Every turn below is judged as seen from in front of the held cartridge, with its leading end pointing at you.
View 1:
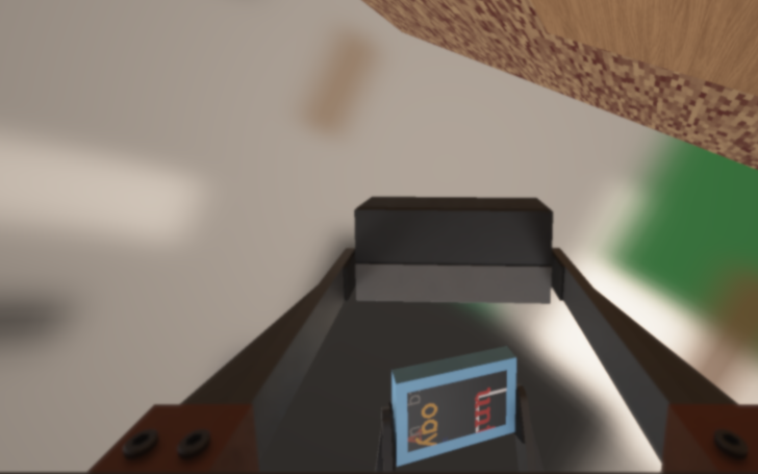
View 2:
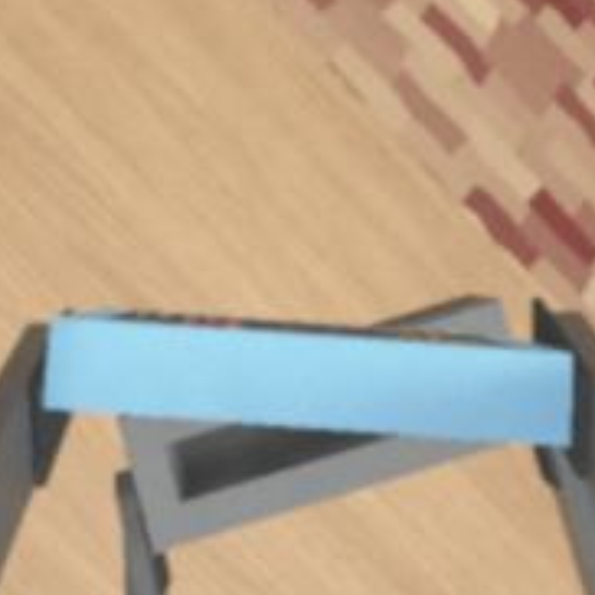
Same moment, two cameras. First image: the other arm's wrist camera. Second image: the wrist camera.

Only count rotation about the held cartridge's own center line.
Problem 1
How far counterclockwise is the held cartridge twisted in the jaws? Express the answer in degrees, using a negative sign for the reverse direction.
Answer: 5

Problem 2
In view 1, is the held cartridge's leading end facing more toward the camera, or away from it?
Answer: Toward

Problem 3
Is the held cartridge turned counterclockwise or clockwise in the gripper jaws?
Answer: Counterclockwise
